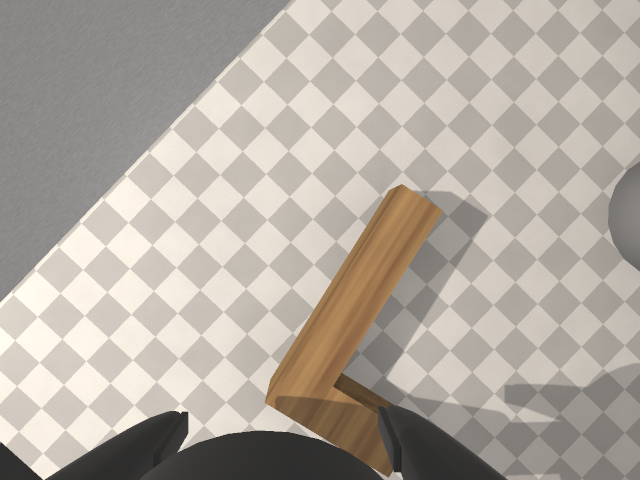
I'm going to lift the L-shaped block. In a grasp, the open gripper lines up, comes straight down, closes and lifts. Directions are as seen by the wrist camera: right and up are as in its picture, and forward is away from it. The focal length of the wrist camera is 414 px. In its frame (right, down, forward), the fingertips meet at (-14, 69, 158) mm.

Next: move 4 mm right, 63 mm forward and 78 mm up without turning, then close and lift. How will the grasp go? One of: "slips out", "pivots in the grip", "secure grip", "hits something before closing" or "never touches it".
hits something before closing

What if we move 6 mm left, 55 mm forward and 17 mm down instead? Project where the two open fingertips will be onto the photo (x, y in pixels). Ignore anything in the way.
(211, 407) and (351, 403)
